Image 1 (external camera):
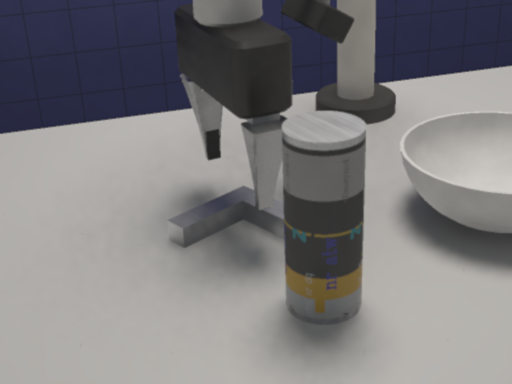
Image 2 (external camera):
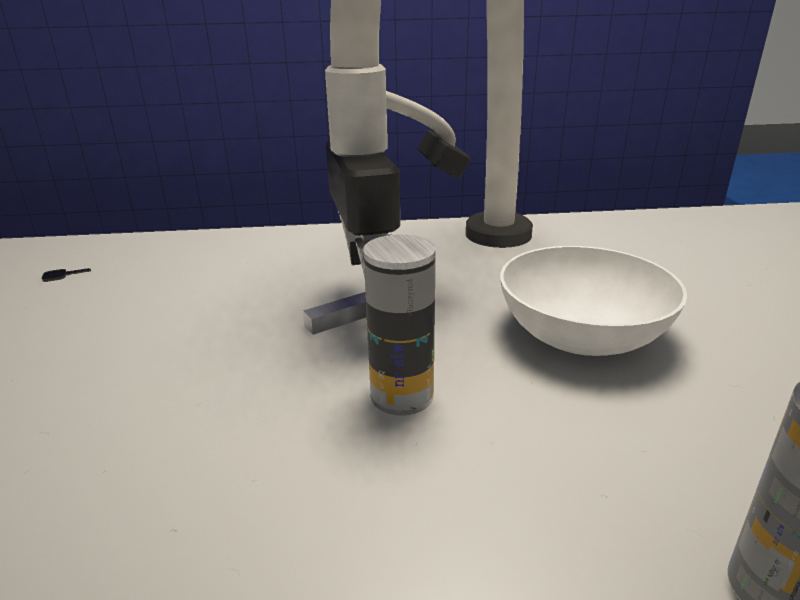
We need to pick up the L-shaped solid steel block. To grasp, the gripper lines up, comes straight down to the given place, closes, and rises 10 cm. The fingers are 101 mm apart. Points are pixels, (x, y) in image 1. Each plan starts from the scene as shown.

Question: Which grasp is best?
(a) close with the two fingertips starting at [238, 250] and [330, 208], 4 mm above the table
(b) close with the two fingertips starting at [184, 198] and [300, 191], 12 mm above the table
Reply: (a)

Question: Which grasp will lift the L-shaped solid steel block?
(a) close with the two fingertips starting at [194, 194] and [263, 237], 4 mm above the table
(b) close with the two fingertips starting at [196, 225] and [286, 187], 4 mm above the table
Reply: (a)

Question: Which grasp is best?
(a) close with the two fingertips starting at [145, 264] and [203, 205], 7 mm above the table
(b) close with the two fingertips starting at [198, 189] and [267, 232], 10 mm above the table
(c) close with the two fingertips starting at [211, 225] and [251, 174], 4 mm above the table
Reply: (b)
